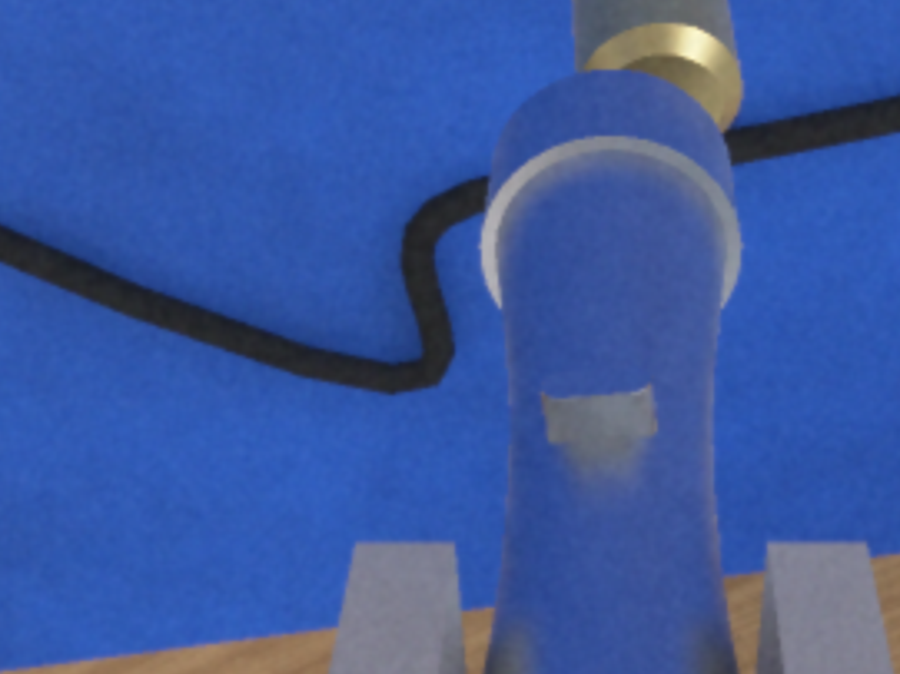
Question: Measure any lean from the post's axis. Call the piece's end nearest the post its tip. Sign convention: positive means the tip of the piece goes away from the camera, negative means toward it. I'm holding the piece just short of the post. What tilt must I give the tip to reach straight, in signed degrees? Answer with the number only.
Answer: -11
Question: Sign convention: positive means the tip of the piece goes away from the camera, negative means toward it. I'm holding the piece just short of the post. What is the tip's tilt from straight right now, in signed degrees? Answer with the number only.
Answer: 11
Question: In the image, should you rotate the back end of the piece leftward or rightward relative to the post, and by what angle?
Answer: Rightward, 2°
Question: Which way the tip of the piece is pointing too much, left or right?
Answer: It points too much to the right.
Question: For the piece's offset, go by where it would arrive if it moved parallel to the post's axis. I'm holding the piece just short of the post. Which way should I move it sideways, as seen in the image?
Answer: Right.
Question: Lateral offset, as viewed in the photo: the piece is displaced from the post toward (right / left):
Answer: Left
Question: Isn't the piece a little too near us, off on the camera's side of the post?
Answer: No
